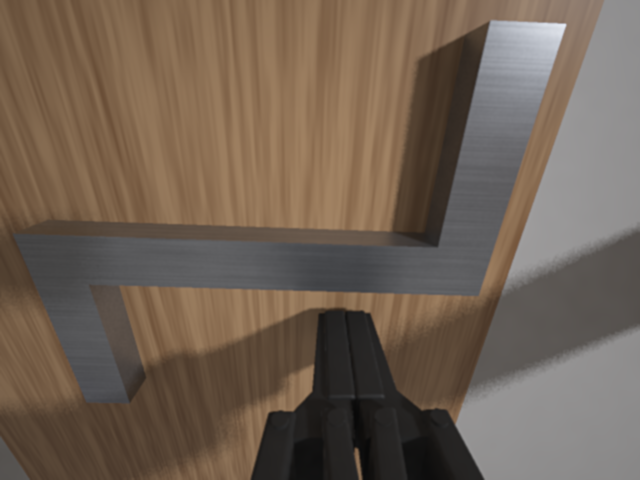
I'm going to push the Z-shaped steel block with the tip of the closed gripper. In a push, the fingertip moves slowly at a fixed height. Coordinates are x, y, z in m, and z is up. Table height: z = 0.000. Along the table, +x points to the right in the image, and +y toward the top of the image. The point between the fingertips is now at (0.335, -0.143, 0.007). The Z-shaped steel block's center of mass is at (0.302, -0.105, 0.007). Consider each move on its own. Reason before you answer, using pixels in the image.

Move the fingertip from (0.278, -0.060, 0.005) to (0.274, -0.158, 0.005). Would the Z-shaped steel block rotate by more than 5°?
Center of mass: (262, 257)
Path: (179, 134) to (213, 355)
Looking along the push, its line passes 0.026 m right of the center of mass.
Pushing on the right turns it counterclockwise.
Answer: Yes

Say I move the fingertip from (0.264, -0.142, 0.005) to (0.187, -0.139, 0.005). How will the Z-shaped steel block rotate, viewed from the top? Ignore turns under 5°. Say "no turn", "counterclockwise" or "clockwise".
Center of mass: (262, 257)
Path: (184, 330) to (6, 325)
Looking along the push, its line passes 0.039 m left of the center of mass.
Pushing on the left turns it clockwise.
Answer: clockwise

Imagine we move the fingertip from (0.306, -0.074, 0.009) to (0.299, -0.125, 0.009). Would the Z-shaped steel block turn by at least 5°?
Center of mass: (262, 257)
Path: (266, 180) to (258, 305)
The line of the push goes through the center of mass.
That leaves almost no lever to turn it.
Answer: No

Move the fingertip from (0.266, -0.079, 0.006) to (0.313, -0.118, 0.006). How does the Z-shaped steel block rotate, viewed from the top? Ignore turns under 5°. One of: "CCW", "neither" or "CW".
Center of mass: (262, 257)
Path: (152, 190) to (292, 285)
Looking along the push, its line passes 0.003 m right of the center of mass.
The fingertip meets that side 53° from head-on, so it slides along it, and the force ends up right of the center of mass.
That turns it counterclockwise.
Answer: CCW

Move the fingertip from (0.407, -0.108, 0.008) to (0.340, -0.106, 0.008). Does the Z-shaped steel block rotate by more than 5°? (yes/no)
Center of mass: (262, 257)
Path: (533, 266) to (359, 261)
The line of the push goes through the center of mass.
That leaves almost no lever to turn it.
Answer: no
